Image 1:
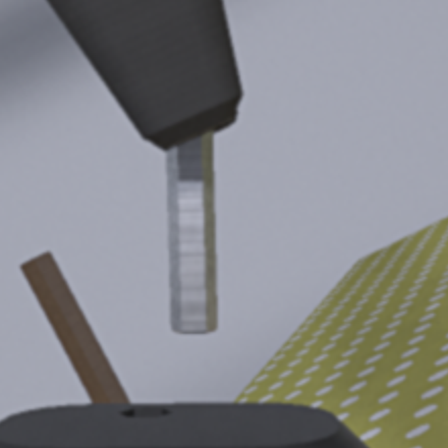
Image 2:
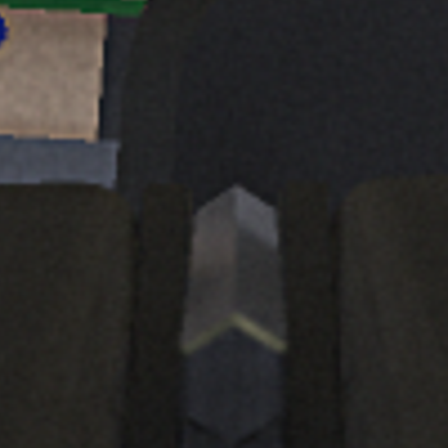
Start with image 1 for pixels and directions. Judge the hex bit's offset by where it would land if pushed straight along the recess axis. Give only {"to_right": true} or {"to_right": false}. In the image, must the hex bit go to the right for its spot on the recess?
{"to_right": false}
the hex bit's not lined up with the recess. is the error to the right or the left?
to the right
